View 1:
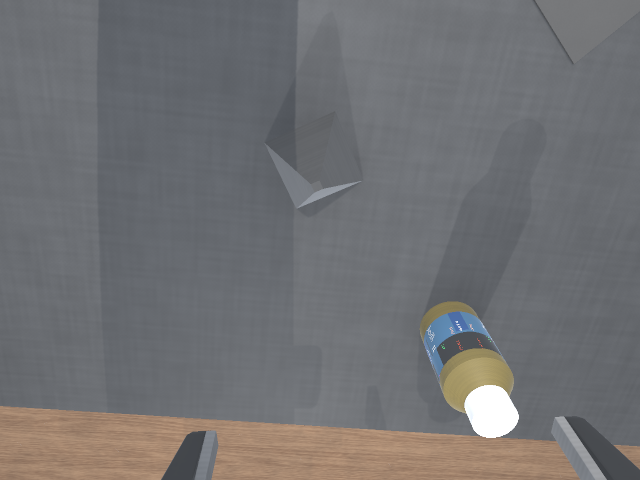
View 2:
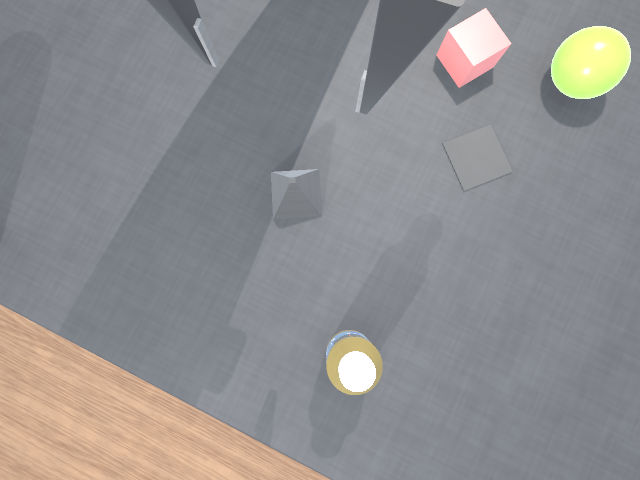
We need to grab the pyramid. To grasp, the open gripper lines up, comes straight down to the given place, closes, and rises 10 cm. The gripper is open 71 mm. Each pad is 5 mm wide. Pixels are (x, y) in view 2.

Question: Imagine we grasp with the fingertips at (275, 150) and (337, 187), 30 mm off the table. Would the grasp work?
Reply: No.
